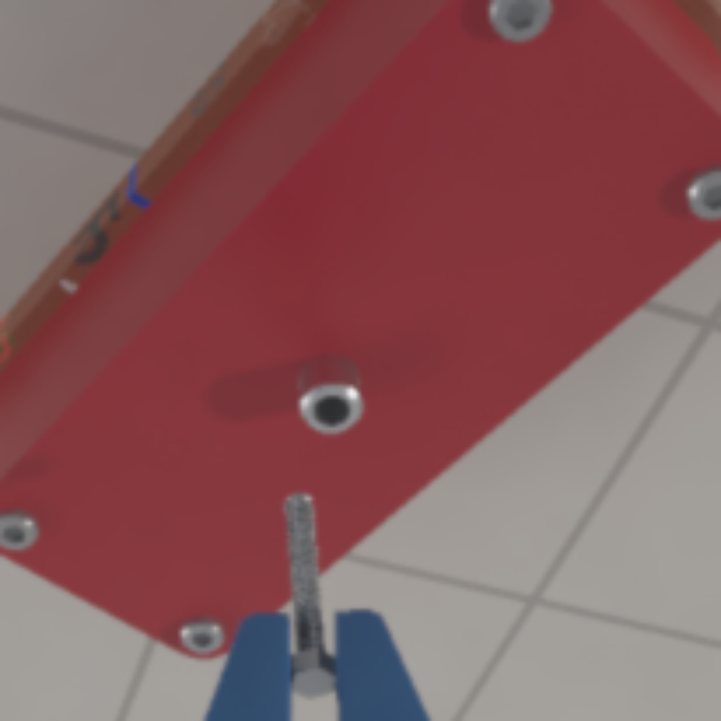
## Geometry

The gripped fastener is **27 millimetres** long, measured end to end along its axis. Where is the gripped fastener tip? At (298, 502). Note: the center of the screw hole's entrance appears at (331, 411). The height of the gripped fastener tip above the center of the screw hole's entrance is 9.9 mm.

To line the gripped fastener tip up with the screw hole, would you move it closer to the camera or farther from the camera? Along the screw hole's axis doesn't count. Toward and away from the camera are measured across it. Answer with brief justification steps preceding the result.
Tip at (298, 502), screw hole at (331, 411)
Gap along the axis ≈ 9.9 mm
Pushed straight in, it lands at (296, 445)
Its miss has a component of 32.0 px farther from the camera
Scale that way ≈ 6.96 px/mm
Offset = 32.0 / 6.96 = 4.6 mm
=> Closer
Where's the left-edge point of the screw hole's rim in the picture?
(312, 412)
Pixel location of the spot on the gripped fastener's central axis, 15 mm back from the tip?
(306, 597)
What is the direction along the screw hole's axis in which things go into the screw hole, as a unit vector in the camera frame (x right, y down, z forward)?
[-0.03, -0.74, 0.67]
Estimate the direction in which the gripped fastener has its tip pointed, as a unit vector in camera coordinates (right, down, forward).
[-0.06, -0.73, 0.68]
